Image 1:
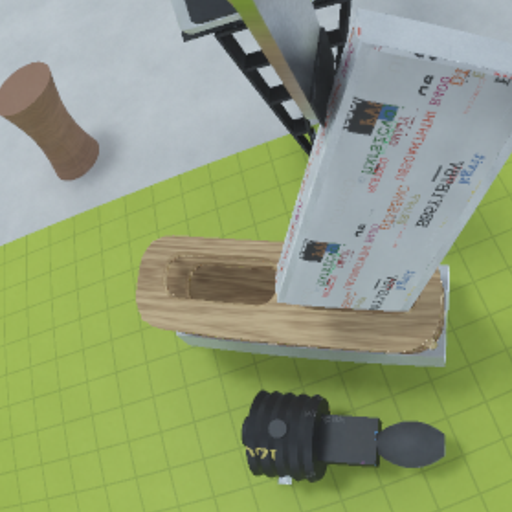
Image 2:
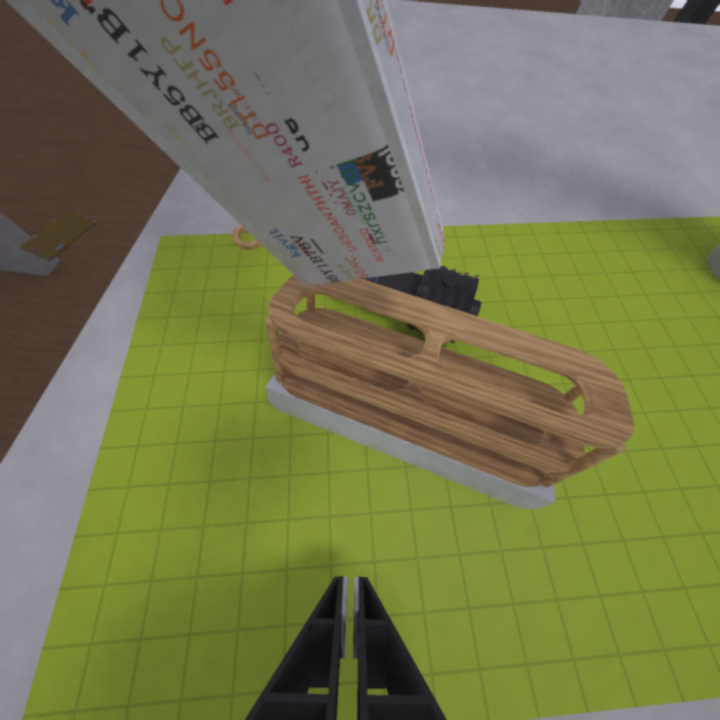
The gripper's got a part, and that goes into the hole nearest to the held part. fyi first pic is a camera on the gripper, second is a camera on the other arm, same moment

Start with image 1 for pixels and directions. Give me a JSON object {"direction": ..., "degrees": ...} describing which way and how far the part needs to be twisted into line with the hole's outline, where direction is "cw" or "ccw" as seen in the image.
{"direction": "cw", "degrees": 8}
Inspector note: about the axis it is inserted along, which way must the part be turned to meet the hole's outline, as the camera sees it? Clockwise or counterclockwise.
clockwise
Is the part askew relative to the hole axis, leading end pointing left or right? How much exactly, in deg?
24° left
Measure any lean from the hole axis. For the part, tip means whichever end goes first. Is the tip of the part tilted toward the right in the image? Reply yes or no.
no
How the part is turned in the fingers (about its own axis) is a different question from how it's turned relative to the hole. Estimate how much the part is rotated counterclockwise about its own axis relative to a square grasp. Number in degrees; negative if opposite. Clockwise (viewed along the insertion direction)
+13
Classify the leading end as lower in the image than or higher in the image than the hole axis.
Lower
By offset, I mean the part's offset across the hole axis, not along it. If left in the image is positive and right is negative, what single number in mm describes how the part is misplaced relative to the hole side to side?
-1.1 mm
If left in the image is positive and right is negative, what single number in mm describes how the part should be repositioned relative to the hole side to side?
+1.1 mm
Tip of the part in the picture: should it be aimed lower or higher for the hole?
higher
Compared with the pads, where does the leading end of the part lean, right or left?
Left
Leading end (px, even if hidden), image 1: (342, 290)
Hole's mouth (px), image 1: (351, 288)
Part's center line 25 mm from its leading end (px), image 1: (357, 257)
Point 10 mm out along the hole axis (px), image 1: (347, 285)
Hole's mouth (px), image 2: (360, 319)
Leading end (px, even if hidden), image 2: (369, 259)
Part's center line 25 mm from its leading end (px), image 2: (338, 210)
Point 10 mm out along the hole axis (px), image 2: (362, 302)
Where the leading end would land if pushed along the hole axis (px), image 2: (361, 311)
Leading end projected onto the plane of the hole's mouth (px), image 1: (353, 298)
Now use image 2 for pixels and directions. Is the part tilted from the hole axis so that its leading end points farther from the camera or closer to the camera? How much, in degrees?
22° farther
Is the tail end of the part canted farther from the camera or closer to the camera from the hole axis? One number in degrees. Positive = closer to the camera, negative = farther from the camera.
+22
